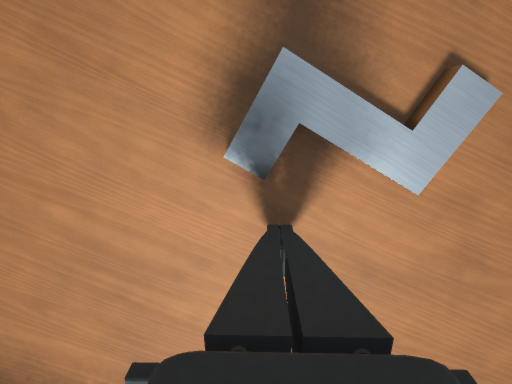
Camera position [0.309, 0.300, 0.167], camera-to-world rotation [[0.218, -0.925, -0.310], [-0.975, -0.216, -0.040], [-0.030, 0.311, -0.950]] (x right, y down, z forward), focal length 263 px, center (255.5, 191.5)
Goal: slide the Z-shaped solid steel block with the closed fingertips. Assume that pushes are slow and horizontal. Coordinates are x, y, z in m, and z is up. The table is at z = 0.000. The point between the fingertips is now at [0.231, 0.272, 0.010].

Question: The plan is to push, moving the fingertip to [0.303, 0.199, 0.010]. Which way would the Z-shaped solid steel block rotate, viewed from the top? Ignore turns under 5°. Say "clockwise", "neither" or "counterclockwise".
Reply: counterclockwise

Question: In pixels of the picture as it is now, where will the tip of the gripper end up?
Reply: [429, 156]

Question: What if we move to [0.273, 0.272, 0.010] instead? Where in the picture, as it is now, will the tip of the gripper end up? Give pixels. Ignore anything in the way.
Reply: [295, 175]

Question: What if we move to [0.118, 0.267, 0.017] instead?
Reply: [249, 370]

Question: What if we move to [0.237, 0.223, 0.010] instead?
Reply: [353, 243]

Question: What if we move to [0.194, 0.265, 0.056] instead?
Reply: [280, 339]

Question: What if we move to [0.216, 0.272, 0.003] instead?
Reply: [273, 250]

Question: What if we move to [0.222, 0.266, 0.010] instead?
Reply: [284, 249]

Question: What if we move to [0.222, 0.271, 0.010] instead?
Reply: [277, 247]
